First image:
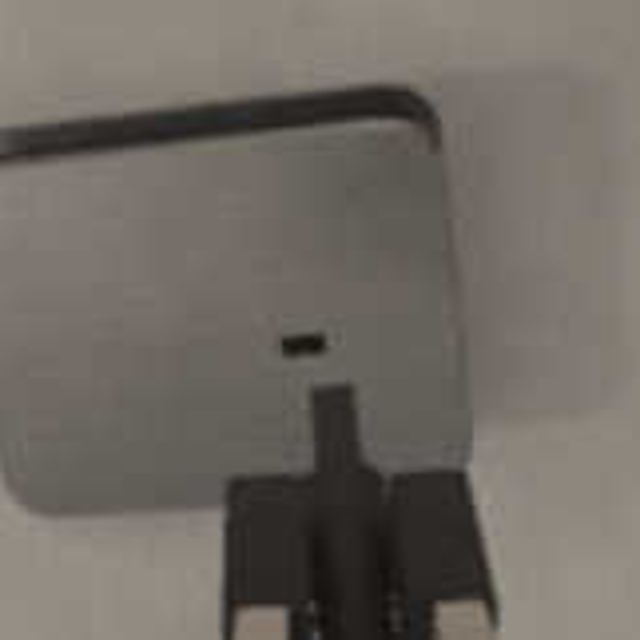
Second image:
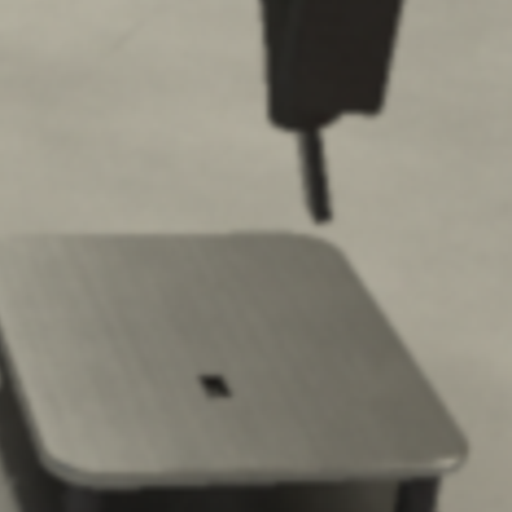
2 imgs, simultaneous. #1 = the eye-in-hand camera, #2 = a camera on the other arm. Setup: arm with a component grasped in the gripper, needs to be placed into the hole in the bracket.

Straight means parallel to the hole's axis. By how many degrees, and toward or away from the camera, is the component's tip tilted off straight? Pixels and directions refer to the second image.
9.4 degrees, away from the camera.
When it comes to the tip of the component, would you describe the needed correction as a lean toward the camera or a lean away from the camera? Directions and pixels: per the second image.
Toward
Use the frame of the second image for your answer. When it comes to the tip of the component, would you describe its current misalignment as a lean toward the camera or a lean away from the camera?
Away
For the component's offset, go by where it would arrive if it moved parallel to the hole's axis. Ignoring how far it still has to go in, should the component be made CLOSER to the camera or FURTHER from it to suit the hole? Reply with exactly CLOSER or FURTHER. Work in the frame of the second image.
FURTHER
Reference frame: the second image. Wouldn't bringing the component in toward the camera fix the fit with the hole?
No
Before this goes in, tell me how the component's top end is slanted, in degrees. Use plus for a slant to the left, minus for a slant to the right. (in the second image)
+13.4°
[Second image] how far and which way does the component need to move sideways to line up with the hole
9.5 mm left
